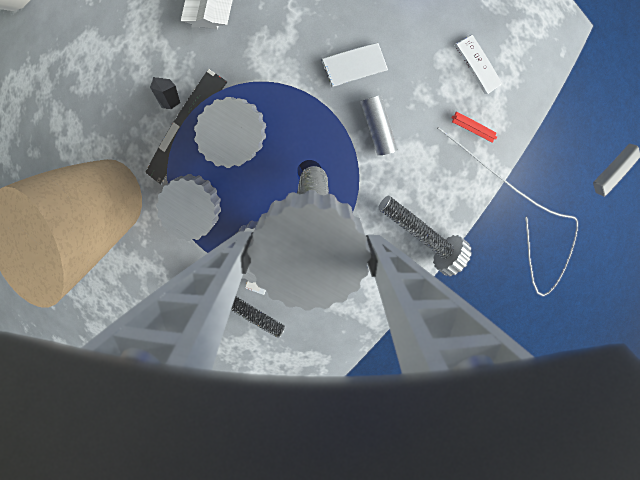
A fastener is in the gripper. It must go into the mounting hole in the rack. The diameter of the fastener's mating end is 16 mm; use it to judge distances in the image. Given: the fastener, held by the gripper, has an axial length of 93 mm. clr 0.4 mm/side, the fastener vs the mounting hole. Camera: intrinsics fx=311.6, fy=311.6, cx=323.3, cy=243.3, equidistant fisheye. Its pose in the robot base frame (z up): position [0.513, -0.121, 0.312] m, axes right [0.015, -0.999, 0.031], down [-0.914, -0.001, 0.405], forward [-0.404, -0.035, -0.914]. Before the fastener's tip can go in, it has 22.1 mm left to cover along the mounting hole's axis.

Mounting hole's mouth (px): [309, 172]
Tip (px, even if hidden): [313, 178]
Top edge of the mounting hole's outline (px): [309, 159]
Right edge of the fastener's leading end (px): [326, 178]
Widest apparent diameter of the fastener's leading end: 25 px
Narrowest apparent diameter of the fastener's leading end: 24 px
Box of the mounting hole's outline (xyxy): [296, 159, 322, 184]
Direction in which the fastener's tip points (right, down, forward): [-0.01, -0.47, 0.88]
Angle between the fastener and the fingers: 4°
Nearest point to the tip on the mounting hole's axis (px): [309, 179]
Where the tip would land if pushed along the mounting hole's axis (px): [313, 171]
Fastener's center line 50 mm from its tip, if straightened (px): [313, 202]

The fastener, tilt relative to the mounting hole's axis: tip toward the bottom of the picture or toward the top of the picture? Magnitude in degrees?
Up, 4°

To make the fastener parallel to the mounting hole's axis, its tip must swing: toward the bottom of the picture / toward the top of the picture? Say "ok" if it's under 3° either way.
Down

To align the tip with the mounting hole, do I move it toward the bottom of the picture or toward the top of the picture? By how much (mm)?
Down, 0.5 mm

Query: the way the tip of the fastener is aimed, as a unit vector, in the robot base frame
[0.07, -0.02, -1.00]

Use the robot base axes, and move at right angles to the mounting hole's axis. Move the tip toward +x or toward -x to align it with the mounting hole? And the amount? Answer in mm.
-x, 0.5 mm

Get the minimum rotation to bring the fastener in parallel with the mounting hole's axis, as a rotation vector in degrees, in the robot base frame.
[1, 4, 0]
